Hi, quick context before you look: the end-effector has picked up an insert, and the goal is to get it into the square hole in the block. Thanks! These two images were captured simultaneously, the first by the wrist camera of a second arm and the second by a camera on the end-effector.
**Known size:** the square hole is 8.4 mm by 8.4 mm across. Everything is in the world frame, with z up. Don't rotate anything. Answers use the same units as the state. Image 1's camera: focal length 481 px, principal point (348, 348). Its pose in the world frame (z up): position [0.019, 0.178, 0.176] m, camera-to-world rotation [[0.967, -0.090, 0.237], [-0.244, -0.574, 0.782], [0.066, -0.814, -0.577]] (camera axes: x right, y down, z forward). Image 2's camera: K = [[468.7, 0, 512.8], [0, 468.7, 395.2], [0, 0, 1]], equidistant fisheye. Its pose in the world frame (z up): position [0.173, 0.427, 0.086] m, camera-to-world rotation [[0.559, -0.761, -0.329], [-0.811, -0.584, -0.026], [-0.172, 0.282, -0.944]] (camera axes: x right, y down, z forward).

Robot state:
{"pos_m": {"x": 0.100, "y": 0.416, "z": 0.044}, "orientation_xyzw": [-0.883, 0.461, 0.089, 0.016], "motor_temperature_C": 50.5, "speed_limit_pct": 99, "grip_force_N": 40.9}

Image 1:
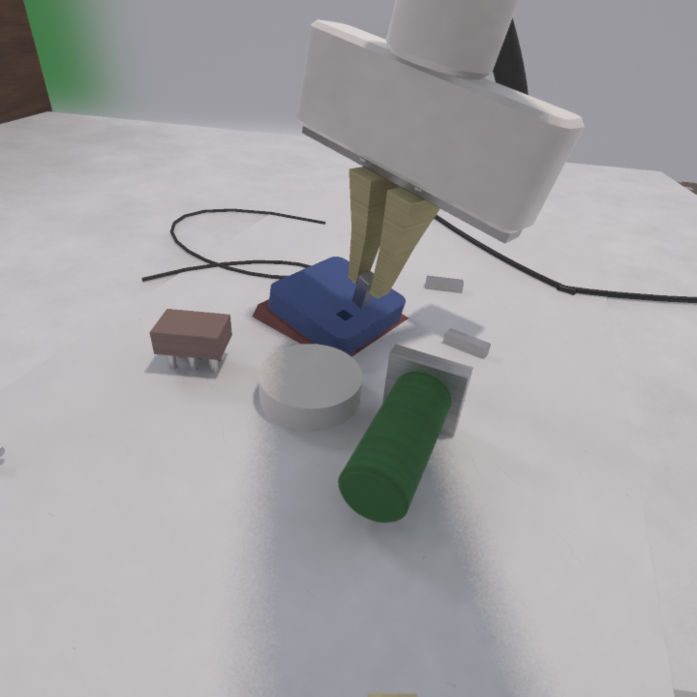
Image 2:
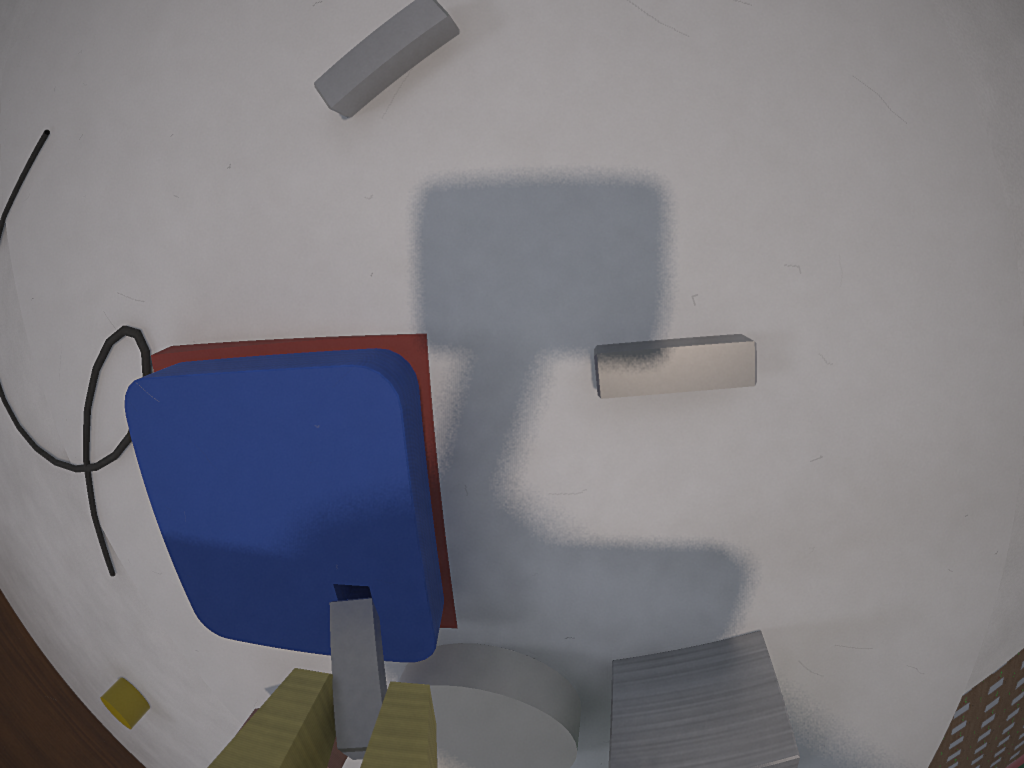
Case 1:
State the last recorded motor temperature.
50.5 C
